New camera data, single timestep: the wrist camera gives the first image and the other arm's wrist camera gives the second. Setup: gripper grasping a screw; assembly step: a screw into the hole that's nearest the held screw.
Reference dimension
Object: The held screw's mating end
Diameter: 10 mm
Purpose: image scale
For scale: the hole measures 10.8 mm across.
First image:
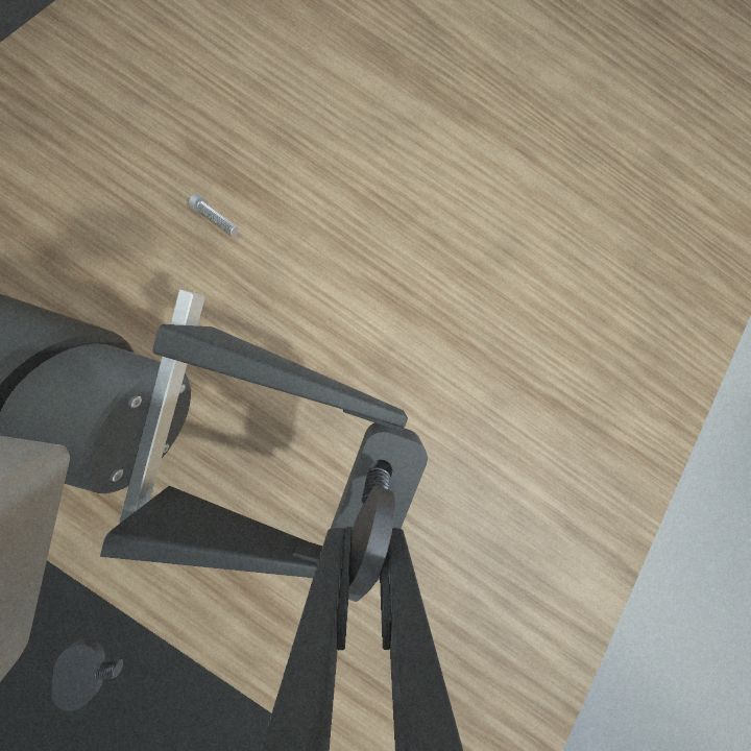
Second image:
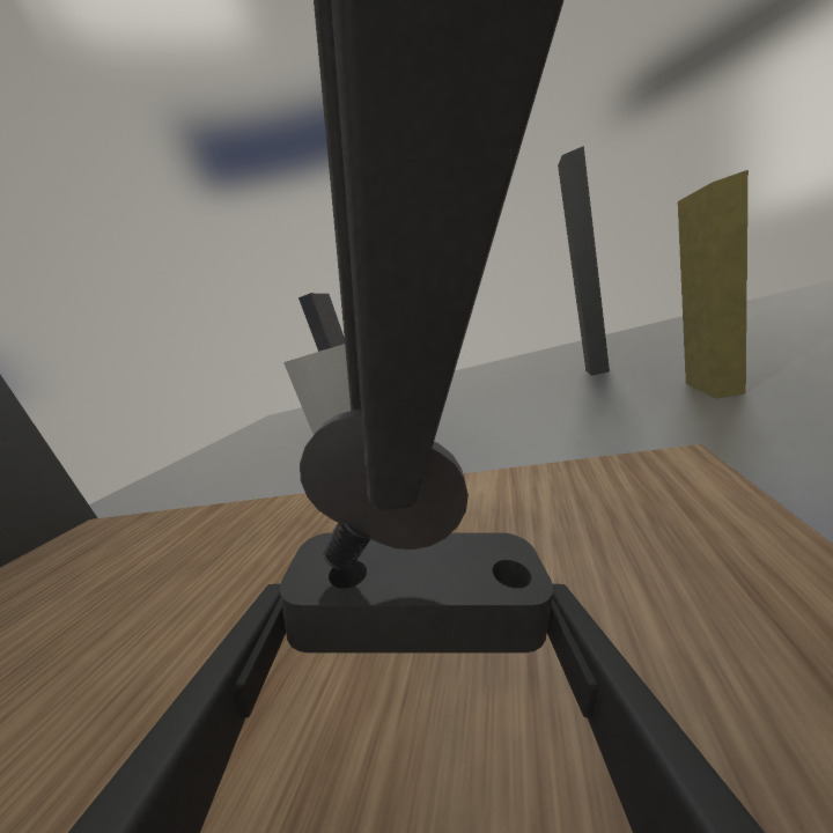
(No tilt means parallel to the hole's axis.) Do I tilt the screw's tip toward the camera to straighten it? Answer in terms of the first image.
No.

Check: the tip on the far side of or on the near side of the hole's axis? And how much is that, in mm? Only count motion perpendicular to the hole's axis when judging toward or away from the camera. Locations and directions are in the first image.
2.3 mm to the near side

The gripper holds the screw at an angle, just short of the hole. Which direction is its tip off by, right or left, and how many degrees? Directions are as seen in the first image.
Right, 14 degrees
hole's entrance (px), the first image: (380, 471)
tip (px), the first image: (379, 474)
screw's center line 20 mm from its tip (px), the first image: (369, 521)
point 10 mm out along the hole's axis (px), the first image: (381, 482)
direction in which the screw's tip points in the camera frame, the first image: [0.18, -0.59, 0.79]
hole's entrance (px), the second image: (347, 573)
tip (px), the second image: (338, 555)
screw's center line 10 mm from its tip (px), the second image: (355, 529)
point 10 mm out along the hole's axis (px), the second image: (345, 543)
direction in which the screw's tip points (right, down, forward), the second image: [-0.51, 0.82, 0.26]
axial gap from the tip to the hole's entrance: 7.4 mm
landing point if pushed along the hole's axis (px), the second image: (340, 577)
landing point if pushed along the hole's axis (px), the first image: (378, 466)

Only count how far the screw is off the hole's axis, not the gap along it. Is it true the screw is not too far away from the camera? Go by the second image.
Yes

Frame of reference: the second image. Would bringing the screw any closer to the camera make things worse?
Yes
